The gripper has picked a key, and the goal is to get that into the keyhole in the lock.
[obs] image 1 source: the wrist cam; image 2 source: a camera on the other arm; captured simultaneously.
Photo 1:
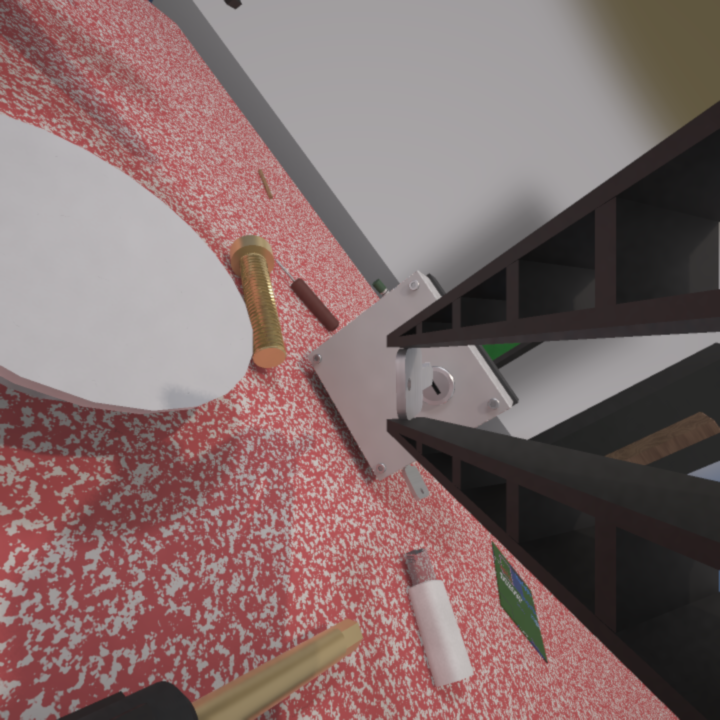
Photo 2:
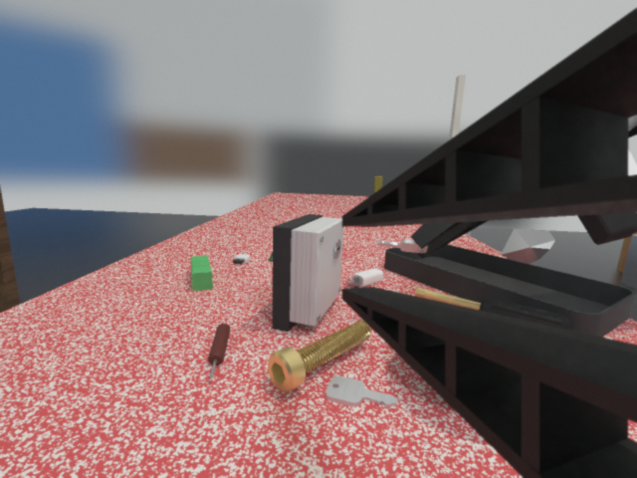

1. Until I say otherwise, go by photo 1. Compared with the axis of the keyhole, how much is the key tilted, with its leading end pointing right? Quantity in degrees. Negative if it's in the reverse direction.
-1
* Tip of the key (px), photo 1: [430, 372]
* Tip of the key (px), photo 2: [376, 242]
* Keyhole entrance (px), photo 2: [338, 248]
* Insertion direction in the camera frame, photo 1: [0.40, -0.03, 0.92]
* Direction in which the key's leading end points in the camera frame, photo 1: [0.38, -0.07, 0.92]
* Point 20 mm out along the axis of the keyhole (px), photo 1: [424, 390]
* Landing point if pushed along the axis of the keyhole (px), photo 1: [447, 368]

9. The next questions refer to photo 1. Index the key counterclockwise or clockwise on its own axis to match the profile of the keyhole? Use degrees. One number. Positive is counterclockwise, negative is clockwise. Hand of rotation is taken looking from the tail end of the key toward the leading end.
33

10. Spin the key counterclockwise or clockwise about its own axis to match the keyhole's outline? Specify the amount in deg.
Counterclockwise, 33 degrees
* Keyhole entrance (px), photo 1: [434, 386]

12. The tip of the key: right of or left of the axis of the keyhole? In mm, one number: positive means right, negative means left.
7

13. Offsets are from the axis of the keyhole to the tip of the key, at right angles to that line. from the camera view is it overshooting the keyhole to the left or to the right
to the right
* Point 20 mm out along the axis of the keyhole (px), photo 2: [359, 251]
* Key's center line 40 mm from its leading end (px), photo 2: [424, 247]

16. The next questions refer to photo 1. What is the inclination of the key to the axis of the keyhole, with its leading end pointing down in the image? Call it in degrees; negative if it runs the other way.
-2
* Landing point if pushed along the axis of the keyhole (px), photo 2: [337, 238]
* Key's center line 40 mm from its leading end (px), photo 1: [403, 385]

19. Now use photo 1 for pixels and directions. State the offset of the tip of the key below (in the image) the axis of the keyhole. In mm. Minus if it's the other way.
-9
